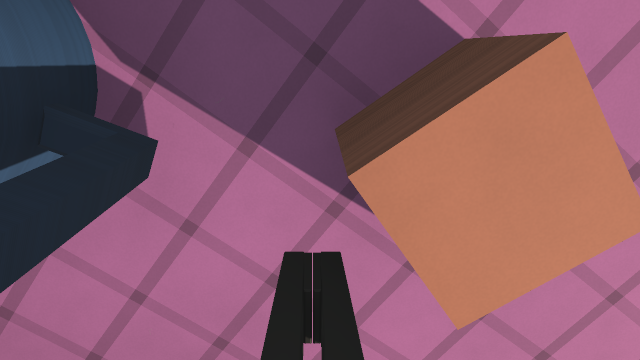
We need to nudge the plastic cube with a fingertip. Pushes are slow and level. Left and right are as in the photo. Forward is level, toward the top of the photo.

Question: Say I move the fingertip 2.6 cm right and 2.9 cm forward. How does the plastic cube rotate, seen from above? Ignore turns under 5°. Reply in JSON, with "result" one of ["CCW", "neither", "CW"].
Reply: {"result": "CW"}
